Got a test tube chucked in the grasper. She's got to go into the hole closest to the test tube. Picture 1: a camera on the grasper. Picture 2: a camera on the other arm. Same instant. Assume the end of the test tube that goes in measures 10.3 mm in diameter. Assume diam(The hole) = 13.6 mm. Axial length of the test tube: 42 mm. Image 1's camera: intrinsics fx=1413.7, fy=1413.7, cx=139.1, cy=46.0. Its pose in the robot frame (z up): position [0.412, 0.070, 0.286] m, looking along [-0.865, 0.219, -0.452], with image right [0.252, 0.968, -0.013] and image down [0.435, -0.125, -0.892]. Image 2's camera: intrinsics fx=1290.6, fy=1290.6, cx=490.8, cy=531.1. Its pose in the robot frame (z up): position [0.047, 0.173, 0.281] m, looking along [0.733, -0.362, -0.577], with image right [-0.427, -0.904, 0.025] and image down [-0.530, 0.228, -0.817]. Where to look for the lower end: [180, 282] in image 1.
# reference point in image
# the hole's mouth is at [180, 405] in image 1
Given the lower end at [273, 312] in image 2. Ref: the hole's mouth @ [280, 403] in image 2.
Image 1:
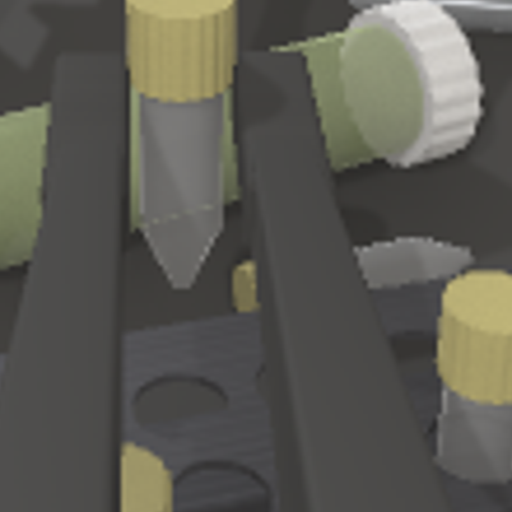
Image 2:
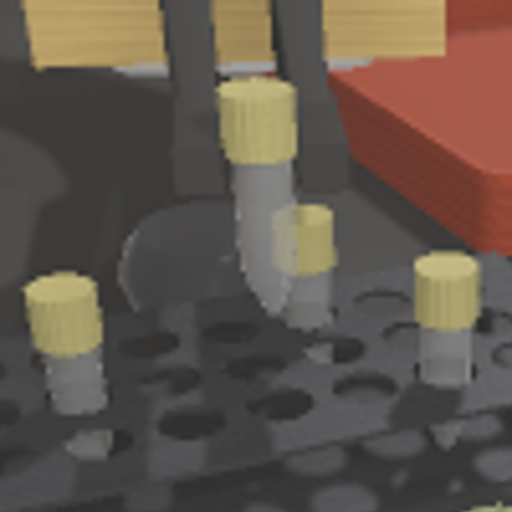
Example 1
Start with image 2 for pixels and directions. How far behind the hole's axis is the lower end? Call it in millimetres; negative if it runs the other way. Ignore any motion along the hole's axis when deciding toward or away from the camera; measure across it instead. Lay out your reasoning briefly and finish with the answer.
Image 2: lower end at [273, 312], hole at [280, 403]
Image 1: lower end at [180, 282], hole at [180, 405]
Let g be the gap along the axis, d the offset away from image 2's camera, and s the offset to the right in image 2
s ≈ 0.0 mm
In image 2 it looks 17.3 mm out along the axis: 0.87 g + 0.49 d = 17.3
In image 1 it looks 15.8 mm out along the axis: 0.75 g - 0.66 d - 0.01 s = 15.8
Solving: g = 20.3 mm, d = -0.8 mm
So: -0.8
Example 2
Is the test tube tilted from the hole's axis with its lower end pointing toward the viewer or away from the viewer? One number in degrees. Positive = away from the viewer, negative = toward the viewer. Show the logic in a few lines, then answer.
If it were straight, the test tube would be seen about 65° from end-on
It's seen about 65° from end-on
Its back end leans 65 - 65 = 0°
So: 0
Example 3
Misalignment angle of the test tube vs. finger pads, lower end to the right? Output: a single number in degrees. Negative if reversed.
0
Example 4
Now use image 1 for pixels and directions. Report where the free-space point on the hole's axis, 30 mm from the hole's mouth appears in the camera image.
[180, 224]
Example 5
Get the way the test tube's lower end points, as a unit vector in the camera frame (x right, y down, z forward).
[0.01, 0.89, 0.45]
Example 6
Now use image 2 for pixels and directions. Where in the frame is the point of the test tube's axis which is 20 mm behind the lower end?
[265, 211]
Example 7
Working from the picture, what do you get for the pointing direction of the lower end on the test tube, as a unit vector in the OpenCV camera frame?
[-0.02, 0.82, 0.58]
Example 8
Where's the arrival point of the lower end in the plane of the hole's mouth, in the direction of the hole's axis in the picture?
[280, 405]
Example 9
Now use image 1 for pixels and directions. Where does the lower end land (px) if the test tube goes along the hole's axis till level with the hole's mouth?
[180, 402]
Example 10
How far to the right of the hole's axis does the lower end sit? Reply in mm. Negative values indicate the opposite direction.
0.0
